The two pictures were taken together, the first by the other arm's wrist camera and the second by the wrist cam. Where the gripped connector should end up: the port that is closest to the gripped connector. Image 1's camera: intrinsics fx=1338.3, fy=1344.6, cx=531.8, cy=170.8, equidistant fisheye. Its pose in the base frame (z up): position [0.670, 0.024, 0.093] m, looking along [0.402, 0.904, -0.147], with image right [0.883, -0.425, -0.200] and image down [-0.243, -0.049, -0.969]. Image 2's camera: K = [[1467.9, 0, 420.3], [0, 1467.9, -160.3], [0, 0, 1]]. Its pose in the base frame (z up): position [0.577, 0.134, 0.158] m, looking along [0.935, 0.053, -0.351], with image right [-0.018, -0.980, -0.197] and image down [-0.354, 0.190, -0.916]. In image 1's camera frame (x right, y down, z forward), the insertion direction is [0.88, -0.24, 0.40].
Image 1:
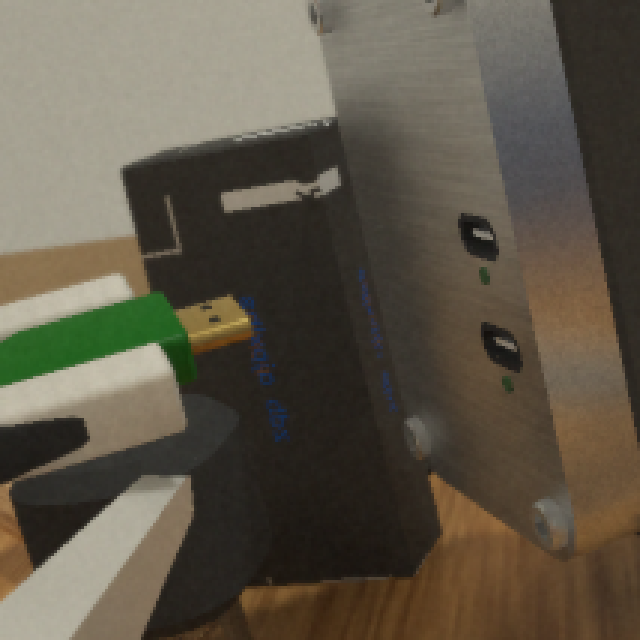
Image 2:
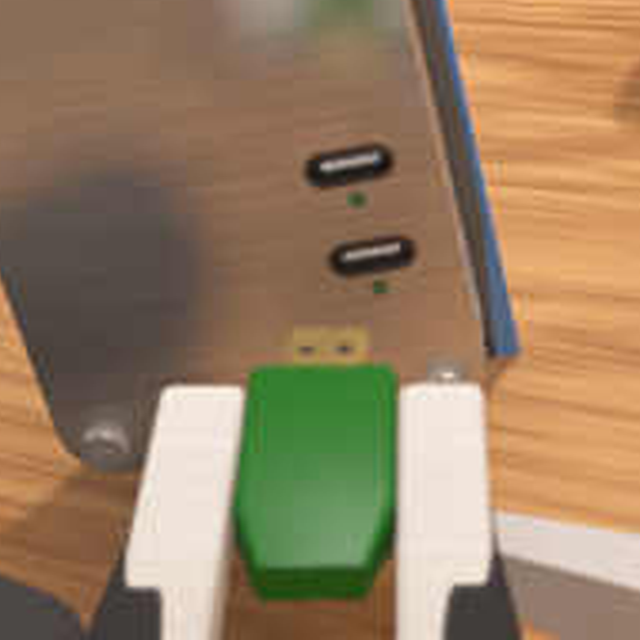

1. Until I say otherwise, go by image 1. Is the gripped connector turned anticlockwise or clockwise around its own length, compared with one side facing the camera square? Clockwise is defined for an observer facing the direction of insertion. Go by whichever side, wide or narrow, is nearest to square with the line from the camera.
Clockwise
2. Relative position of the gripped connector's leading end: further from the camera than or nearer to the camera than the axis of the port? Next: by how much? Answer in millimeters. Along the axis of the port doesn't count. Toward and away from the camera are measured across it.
Further, 2.0 mm
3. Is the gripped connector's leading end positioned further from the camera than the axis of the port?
Yes
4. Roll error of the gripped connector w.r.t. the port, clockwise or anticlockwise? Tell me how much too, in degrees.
Clockwise, 11°
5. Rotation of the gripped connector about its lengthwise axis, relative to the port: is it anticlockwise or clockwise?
Clockwise
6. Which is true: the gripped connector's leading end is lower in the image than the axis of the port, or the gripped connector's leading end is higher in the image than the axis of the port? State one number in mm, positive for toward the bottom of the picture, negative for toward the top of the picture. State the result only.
1.0
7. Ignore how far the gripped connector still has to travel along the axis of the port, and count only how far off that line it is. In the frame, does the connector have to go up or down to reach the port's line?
It has to go up in the frame.
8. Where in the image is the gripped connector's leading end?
(242, 315)
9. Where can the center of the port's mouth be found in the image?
(478, 237)
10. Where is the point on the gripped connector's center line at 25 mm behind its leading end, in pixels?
(14, 381)
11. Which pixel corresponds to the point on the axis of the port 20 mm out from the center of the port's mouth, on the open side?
(306, 287)
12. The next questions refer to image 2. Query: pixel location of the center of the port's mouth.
(349, 166)
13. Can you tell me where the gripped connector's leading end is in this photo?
(327, 336)
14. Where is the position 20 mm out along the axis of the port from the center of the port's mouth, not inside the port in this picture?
(344, 276)
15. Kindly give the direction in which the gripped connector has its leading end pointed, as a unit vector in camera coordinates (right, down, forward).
[-0.02, -0.35, 0.94]
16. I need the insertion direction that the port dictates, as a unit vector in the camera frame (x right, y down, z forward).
[-0.02, -0.35, 0.94]
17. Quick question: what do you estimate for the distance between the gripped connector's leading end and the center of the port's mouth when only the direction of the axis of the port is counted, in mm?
27.0 mm
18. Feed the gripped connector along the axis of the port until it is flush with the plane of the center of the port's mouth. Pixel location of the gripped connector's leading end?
(336, 179)
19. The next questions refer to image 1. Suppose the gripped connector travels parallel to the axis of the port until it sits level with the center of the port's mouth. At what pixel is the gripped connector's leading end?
(474, 248)
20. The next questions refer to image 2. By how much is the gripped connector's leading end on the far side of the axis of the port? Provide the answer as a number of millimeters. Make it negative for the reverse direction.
1.8
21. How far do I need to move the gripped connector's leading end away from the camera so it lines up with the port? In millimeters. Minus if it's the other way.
-1.8
